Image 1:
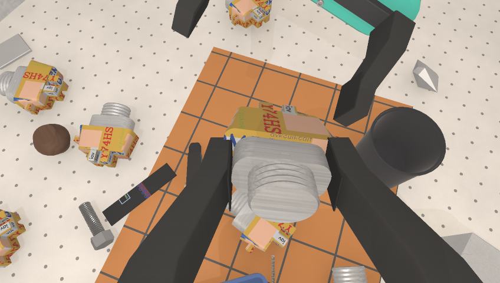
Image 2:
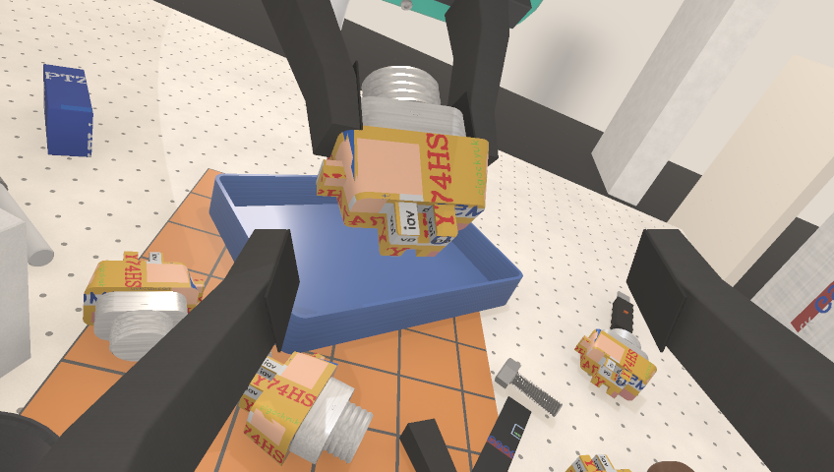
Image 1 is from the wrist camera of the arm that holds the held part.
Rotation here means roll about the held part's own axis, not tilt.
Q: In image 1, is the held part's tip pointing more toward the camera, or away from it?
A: away
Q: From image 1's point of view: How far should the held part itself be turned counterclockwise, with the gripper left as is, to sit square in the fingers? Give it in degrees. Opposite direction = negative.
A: 9
